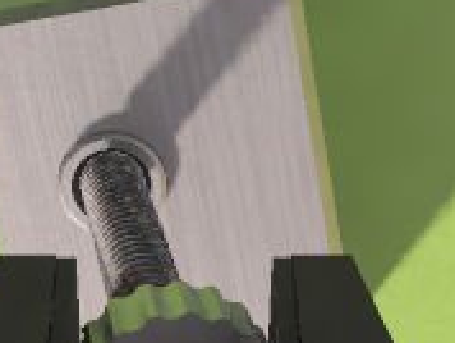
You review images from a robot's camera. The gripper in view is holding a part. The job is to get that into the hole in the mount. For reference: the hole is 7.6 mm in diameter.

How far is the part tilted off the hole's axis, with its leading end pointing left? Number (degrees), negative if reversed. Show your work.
Leading end at [111, 179]
30 mm back along its center line: [155, 327]
If it were straight, that would be at [96, 326]
The difference has a component of 59.1 px right
At about 13.54 px/mm, that's 59.1 / 13.54 = 4.4 mm
Its rear end leans asin(4.4 / 30) = 8° that way, so its leading end points left
So: 8

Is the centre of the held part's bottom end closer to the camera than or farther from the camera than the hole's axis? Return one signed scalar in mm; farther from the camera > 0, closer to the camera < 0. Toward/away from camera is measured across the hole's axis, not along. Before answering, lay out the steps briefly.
Leading end at [111, 179], hole at [111, 186]
Gap along the axis ≈ 1.5 mm
Pushed straight in, it lands at [112, 174]
Its miss has a component of 12.7 px closer to the camera
Scale that way ≈ 10.02 px/mm
Offset = 12.7 / 10.02 = 1.3 mm
So: -1.3
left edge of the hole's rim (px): [71, 182]
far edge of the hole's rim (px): [107, 224]
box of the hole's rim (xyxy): [71, 148, 152, 224]
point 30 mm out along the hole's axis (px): [96, 333]
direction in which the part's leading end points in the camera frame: [-0.13, -0.33, 0.93]
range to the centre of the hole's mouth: 14.4 cm
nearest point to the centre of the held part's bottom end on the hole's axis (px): [111, 192]
